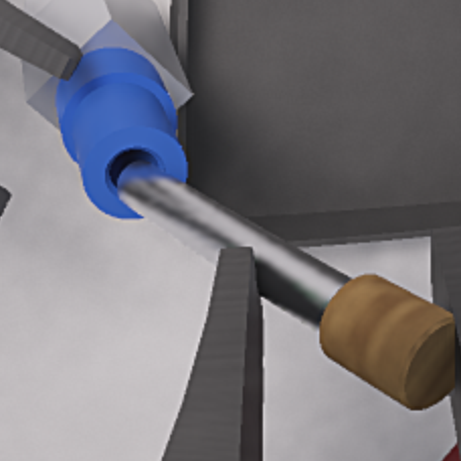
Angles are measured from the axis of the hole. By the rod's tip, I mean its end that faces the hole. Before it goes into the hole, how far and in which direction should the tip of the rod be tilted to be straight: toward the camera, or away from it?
2° toward the camera
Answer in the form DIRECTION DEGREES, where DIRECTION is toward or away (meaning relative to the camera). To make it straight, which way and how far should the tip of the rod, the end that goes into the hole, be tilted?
toward 2
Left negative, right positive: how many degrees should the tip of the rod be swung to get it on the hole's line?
21°
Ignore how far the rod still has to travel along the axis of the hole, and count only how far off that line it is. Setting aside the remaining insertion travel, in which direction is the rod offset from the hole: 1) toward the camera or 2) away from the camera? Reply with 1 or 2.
2
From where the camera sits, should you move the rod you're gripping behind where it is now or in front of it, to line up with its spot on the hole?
In front
